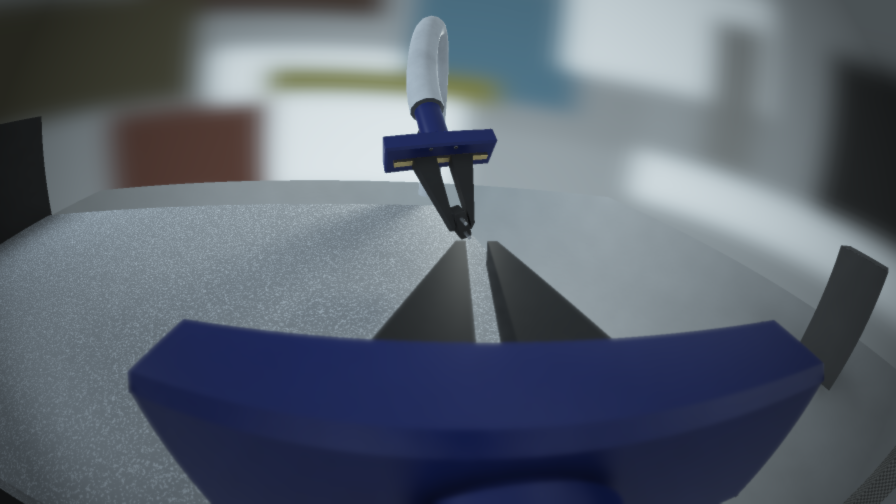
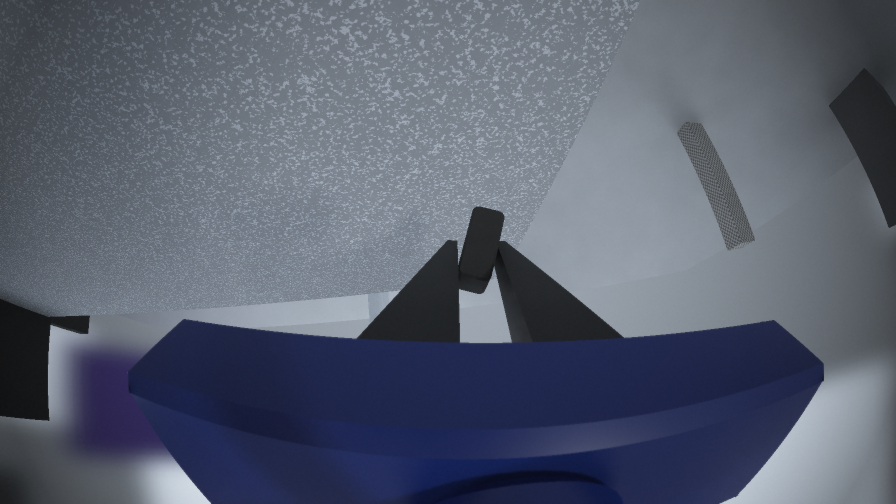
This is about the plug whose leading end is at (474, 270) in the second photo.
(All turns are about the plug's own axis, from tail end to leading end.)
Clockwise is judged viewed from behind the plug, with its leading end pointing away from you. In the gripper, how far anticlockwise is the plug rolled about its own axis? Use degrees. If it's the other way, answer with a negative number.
-13.6
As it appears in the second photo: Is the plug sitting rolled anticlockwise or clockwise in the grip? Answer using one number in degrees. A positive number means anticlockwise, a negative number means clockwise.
-13.6
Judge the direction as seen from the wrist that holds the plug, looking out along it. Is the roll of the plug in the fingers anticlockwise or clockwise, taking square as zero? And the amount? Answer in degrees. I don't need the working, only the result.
13.6° clockwise
